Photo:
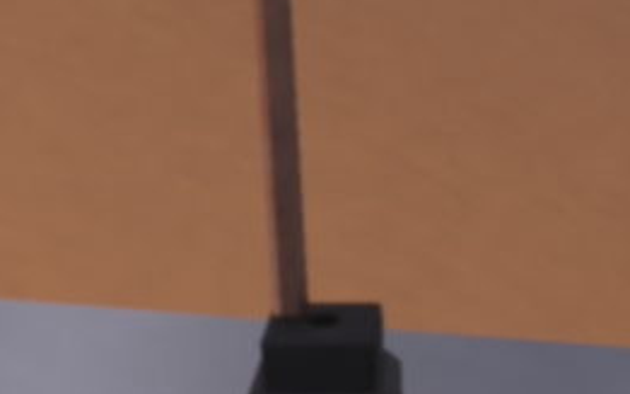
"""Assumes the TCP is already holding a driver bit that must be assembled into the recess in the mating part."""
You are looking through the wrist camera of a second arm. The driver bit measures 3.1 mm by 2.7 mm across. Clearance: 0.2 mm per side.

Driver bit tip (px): [291, 314]
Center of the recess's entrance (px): [322, 320]
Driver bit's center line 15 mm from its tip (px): [280, 138]
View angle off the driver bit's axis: 81.0°
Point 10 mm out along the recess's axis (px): [318, 208]
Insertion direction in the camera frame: [0.00, 0.94, 0.34]
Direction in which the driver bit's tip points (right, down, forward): [0.04, 0.99, 0.11]
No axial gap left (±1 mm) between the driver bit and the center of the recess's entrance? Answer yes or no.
Yes
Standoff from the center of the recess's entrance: 0 mm
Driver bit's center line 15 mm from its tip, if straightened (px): [283, 145]
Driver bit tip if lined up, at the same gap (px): [322, 315]
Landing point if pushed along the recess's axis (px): [291, 319]
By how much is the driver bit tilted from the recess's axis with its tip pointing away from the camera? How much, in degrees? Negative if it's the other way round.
-13.3
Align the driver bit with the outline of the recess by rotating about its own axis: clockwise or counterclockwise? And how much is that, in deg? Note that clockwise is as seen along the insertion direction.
Hard to tell from this view: probably between 10.0° clockwise and 21.0° counterclockwise. I'd look again from closer, or from another side.
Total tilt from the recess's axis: 13.3°
